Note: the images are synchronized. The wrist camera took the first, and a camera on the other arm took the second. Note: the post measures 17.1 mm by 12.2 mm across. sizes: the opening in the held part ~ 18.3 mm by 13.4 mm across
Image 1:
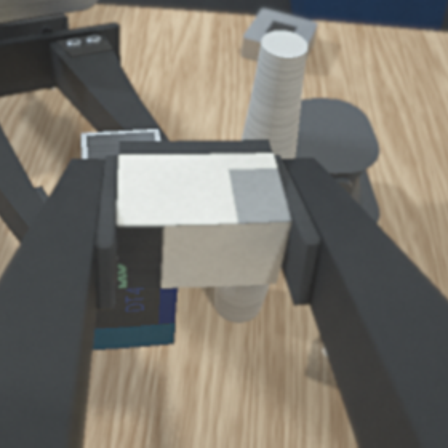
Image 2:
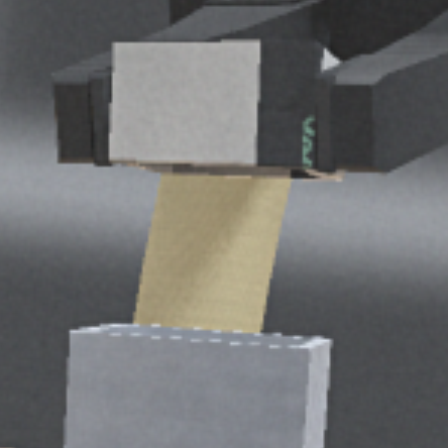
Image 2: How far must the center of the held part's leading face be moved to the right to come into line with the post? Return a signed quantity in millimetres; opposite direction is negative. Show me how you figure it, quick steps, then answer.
Leading end at (230, 171), post at (206, 334)
Gap along the axis ≈ 15.2 mm
Pushed straight on, it lands at (223, 309)
Its miss has a component of 14.4 px to the right
Scale that way ≈ 10.86 px/mm
Offset = 14.4 / 10.86 = 1.3 mm
Final answer: -1.3
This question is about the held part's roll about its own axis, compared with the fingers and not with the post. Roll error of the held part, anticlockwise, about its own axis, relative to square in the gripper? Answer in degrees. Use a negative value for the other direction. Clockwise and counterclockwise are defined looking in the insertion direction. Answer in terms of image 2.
1
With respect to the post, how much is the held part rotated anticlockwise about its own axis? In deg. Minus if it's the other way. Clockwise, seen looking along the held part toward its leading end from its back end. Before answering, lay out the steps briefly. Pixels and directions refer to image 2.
Across its leading end, its midline runs from (137, 168) to (328, 175)
Matched to the post, that would run from (134, 167) to (330, 175)
So it's rolled about 5° clockwise
Final answer: -5
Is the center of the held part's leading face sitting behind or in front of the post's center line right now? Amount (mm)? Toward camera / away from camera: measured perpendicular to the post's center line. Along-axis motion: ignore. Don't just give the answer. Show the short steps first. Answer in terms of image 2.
Image 2: leading end at (230, 171), post at (206, 334)
Image 1: leading end at (194, 243), post at (122, 148)
Let g be the gap along the axis, d the offset away from image 2's camera, and s the offset to the right in image 2
s ≈ 1.3 mm
In image 2 it looks 18.1 mm out along the axis: 1.0 g + 0.07 d = 18.1
In image 1 it looks -14.5 mm out along the axis: 0.78 g - 0.6 d - 0.17 s = -14.5
Solving: g = 15.1 mm, d = 43.4 mm
Final answer: Behind, 43.4 mm
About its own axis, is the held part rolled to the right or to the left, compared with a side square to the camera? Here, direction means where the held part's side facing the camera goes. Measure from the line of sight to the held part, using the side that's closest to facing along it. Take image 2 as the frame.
Left
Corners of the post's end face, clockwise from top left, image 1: (81, 133), (158, 129), (165, 164), (82, 169)
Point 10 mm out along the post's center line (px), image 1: (121, 110)
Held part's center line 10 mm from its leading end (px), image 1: (198, 195)
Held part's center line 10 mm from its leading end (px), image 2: (234, 81)
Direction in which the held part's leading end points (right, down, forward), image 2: [-0.05, 0.99, 0.09]
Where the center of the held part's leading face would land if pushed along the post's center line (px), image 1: (188, 304)
